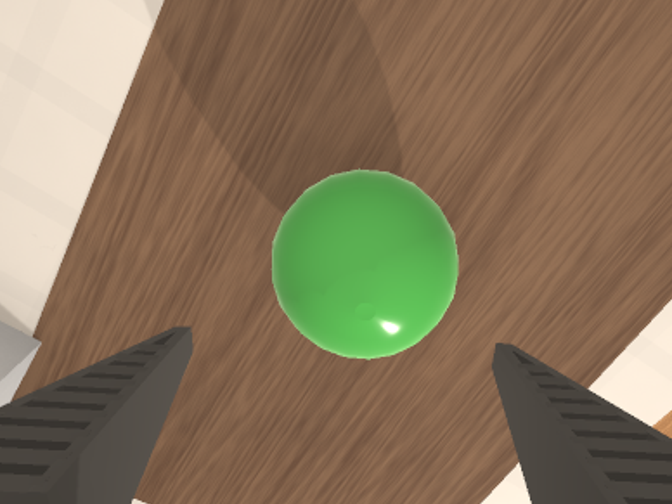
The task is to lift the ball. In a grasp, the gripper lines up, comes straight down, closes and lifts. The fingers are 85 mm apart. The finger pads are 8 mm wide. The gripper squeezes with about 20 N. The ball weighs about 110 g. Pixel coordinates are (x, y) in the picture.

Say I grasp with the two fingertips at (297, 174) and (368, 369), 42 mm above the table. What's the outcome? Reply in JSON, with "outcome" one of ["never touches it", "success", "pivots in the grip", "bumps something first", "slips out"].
{"outcome": "success"}
